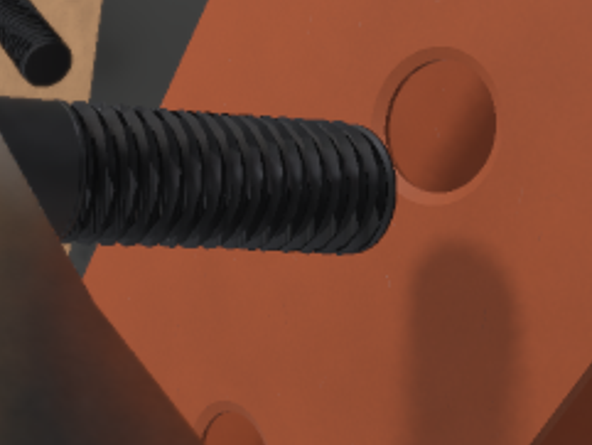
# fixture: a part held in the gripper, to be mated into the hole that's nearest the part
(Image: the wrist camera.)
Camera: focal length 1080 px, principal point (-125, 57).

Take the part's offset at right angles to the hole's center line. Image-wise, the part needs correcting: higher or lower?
Higher

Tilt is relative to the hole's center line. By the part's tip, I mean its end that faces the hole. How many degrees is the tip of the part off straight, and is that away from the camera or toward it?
4°, toward the camera

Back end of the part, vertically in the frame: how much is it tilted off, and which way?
2°, down

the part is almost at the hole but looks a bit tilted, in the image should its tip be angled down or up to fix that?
its tip should be angled down.

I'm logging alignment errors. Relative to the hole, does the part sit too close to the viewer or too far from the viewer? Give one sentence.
It sits too close to the viewer.

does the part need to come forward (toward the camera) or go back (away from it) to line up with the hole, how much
back, 5.8 mm

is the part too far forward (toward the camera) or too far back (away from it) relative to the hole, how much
too far forward, 5.8 mm
